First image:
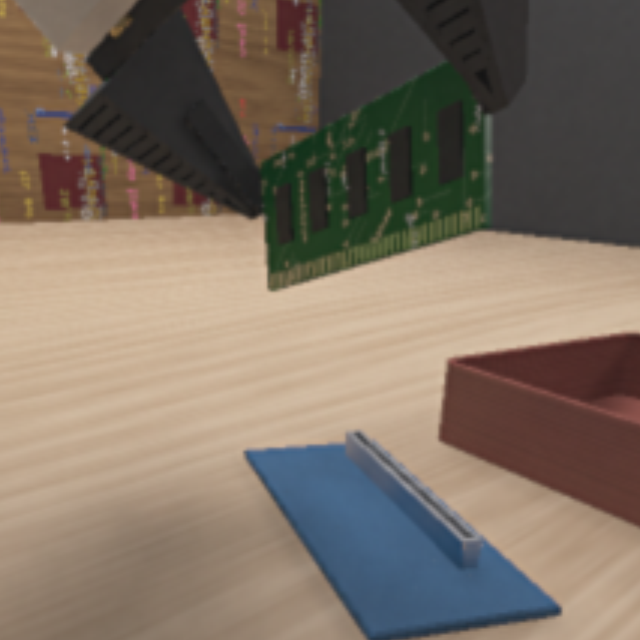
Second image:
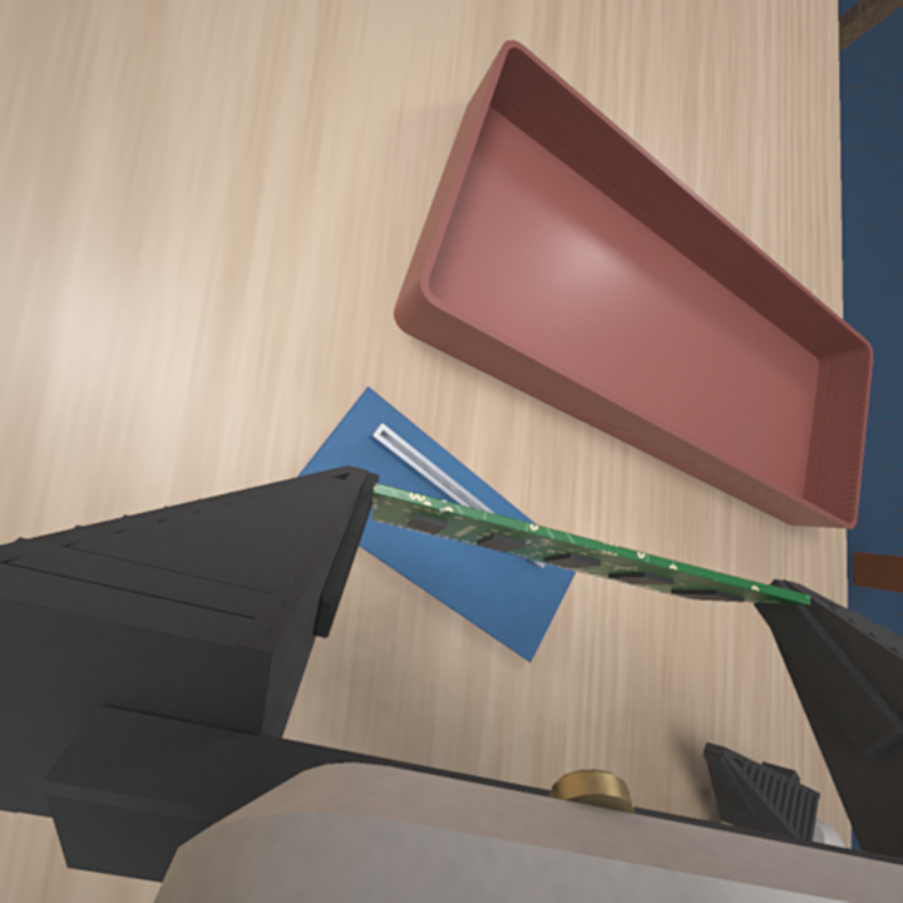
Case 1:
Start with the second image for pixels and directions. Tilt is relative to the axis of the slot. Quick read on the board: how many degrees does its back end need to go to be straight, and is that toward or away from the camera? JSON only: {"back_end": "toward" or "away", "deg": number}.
{"back_end": "away", "deg": 16}

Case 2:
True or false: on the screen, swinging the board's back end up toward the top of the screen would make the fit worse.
True

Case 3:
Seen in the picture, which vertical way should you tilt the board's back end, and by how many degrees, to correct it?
Down, 9°

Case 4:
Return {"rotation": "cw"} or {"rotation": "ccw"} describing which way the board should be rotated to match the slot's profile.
{"rotation": "cw"}

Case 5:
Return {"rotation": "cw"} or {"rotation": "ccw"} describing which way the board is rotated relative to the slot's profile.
{"rotation": "ccw"}

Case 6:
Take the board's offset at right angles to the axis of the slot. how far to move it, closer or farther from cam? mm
farther, 8 mm

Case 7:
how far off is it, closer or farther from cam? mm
closer, 8 mm

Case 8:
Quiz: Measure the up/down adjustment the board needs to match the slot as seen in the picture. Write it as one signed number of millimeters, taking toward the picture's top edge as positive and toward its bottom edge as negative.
+13 mm

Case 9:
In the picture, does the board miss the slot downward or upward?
It misses downward in the picture.

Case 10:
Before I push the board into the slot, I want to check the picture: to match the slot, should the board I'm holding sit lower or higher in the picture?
higher
